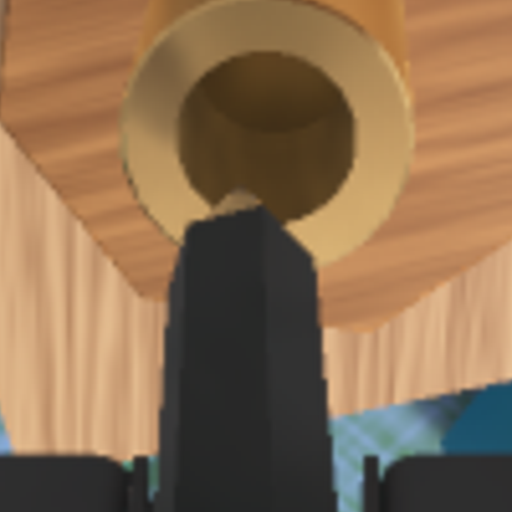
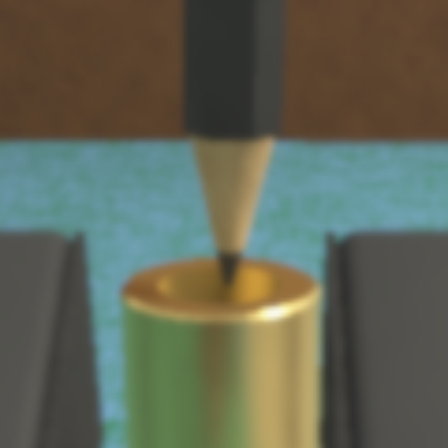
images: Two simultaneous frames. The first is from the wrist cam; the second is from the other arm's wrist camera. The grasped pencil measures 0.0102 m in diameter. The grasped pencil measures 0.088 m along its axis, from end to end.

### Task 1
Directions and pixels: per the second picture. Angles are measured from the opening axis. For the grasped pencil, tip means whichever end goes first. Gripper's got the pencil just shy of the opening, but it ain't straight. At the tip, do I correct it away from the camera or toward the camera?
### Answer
Away
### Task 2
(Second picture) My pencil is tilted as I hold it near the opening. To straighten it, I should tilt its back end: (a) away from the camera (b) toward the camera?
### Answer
b
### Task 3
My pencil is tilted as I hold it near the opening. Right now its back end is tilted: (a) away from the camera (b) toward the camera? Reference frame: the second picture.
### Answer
a
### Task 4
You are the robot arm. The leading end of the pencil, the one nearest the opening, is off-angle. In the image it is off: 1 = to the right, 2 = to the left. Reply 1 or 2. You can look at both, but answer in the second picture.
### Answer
2
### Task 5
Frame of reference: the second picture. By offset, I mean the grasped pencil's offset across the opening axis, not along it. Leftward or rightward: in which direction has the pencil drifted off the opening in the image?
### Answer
Rightward
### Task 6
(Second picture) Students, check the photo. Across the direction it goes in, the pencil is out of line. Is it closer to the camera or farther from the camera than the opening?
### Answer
Closer
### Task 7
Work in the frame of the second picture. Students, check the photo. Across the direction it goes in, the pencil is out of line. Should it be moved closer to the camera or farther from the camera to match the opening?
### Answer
Farther
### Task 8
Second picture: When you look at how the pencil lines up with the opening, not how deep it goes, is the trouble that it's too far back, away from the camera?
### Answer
No
